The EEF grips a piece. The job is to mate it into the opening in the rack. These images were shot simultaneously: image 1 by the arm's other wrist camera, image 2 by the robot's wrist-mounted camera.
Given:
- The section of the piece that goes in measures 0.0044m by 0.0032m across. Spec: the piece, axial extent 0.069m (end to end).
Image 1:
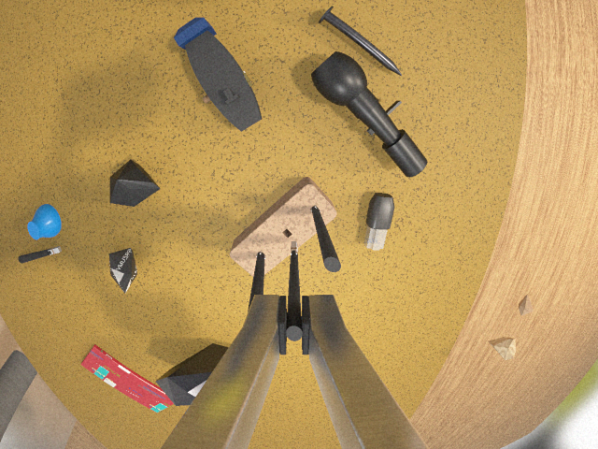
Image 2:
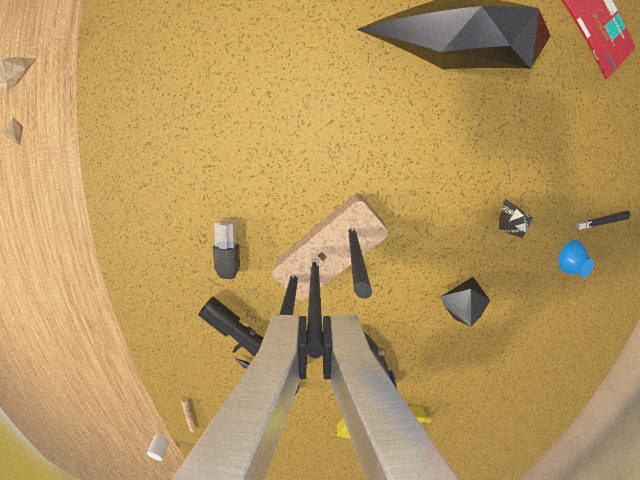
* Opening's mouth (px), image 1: (287, 233)
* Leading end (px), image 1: (294, 244)
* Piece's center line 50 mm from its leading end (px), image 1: (294, 300)
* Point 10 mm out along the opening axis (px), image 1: (287, 241)
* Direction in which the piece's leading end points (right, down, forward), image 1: [-0.01, -0.39, 0.92]
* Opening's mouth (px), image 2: (322, 256)
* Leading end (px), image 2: (314, 255)
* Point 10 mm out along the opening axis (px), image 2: (321, 264)
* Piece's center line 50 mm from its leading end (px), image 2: (314, 314)
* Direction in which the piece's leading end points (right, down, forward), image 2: [-0.01, -0.39, 0.92]
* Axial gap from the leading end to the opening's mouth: 7.2 mm
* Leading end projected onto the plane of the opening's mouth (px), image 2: (315, 250)
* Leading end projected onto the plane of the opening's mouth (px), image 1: (293, 238)

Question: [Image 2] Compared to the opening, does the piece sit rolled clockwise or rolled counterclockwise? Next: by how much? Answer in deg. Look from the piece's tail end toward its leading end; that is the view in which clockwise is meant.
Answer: Can't tell exactly from this view: probably between 56° clockwise and 23° clockwise. A closer look or another angle would help.

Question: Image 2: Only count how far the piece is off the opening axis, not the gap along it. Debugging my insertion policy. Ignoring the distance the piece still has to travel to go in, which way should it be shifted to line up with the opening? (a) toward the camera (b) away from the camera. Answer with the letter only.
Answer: b

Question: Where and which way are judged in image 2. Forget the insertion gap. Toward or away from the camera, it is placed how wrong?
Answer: Too much toward the camera

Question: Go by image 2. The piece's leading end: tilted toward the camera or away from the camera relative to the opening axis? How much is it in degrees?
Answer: Toward, 1°

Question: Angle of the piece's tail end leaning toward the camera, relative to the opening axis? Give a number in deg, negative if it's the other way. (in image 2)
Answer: -1

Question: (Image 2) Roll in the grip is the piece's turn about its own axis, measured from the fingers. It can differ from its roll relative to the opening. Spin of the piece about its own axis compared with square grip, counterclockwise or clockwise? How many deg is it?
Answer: Can't tell exactly from this view: somewhere between 19° clockwise and 13° counterclockwise. I'd look again from closer, or from another side.

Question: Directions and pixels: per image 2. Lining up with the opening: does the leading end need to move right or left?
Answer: Right

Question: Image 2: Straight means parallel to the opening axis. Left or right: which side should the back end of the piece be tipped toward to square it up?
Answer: Left

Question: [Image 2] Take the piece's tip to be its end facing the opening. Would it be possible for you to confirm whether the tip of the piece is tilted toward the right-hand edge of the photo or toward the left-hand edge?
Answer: It is tilted toward the left-hand edge.
